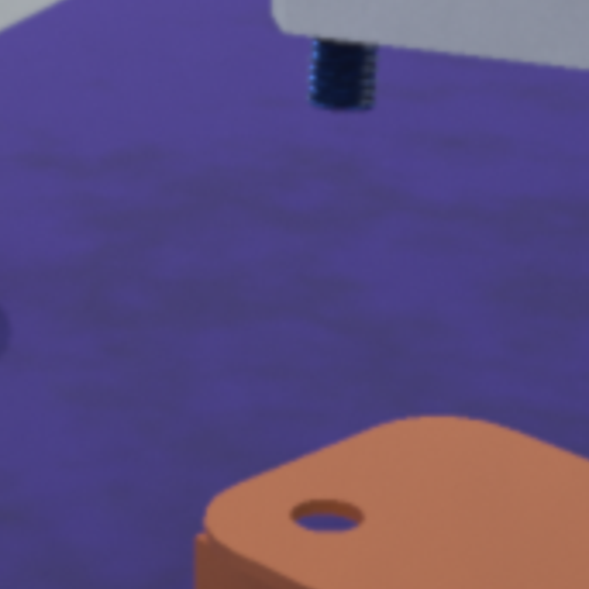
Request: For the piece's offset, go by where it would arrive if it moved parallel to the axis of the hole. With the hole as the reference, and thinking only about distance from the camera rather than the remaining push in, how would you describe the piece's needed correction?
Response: Further from the camera
